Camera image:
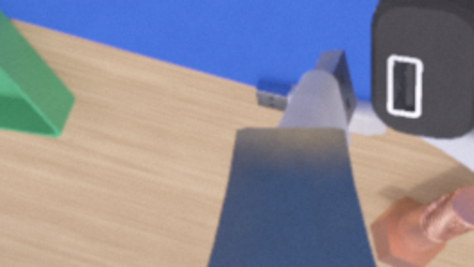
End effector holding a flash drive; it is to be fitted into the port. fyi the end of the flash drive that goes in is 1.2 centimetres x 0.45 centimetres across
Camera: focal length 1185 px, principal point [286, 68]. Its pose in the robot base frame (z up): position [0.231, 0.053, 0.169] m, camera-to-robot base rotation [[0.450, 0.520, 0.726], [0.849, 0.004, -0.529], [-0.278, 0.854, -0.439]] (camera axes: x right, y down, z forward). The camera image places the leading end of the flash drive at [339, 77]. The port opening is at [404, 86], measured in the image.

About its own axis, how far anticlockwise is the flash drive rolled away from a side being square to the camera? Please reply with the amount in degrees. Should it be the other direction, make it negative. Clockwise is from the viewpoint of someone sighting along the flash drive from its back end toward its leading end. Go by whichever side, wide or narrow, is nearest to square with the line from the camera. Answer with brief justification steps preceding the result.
Across its leading end, its midline runs from [328, 79] to [351, 76]
Square to the camera, that would run from [328, 73] to [350, 82]
So it's rolled about 33° anticlockwise
Answer: 33
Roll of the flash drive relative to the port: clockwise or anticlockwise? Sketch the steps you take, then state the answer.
Across its leading end, its midline runs from [328, 79] to [351, 76]
Matched to the port, that would run from [327, 76] to [351, 79]
So it's rolled about 14° anticlockwise
Answer: anticlockwise
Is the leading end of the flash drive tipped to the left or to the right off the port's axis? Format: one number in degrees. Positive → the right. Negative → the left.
0
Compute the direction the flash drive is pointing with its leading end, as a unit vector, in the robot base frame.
[0.48, -0.24, -0.84]
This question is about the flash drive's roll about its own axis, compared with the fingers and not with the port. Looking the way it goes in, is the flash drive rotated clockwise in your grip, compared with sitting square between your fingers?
No
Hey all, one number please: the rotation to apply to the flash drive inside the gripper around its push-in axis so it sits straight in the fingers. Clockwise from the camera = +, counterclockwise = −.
14°
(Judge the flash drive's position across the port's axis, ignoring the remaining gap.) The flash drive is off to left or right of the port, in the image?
Left
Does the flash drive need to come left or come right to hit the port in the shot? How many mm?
Right, 11.8 mm
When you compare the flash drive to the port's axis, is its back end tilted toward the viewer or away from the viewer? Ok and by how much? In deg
toward, 9 deg
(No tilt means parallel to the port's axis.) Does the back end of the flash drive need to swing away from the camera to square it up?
Yes
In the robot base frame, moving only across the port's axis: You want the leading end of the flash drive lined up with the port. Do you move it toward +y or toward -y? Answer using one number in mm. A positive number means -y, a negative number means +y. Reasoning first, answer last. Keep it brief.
Move to the right ≈ 11.8 mm, along [0.55, 0.83, 0.08]
Move away from the viewer ≈ -2.7 mm, along [0.75, -0.53, 0.39]
y: 11.8 × 0.83 + -2.7 × -0.53 = 11.2 mm
Answer: -11.2
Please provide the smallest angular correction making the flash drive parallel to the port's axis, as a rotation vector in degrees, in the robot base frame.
[5, 8, 1]
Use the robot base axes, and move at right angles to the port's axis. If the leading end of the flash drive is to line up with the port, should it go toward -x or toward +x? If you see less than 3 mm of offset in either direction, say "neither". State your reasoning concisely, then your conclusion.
Move to the right ≈ 11.8 mm, along [0.55, 0.83, 0.08]
Move away from the viewer ≈ -2.7 mm, along [0.75, -0.53, 0.39]
x: 11.8 × 0.55 + -2.7 × 0.75 = 4.5 mm
Answer: +x
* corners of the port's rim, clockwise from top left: [392, 58], [418, 62], [416, 114], [391, 110]
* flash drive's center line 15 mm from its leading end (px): [322, 118]
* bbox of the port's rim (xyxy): [391, 58, 418, 114]
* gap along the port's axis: 1.1 mm
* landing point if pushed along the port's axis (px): [341, 74]
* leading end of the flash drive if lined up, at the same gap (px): [403, 90]
